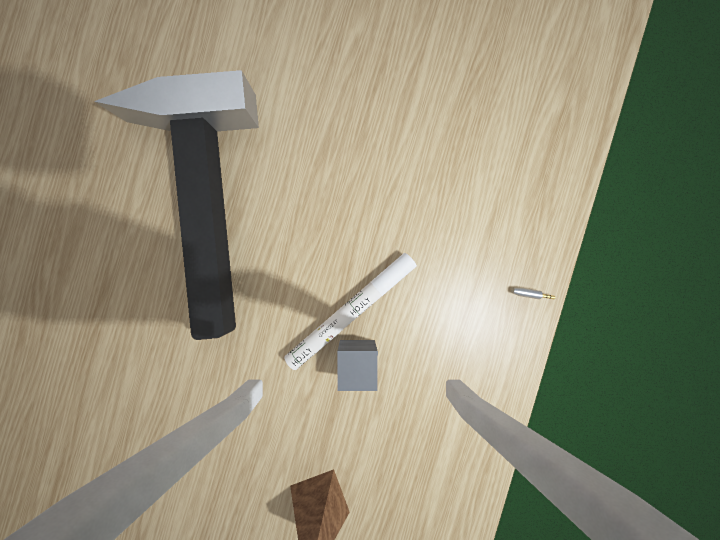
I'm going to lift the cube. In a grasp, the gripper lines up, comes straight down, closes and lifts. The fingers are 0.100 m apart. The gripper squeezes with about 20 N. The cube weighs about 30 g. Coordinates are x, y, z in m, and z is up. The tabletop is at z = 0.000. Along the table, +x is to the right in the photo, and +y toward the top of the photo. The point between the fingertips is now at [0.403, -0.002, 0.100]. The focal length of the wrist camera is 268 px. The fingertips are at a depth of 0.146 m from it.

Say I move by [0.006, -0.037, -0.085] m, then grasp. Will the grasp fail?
Yes.
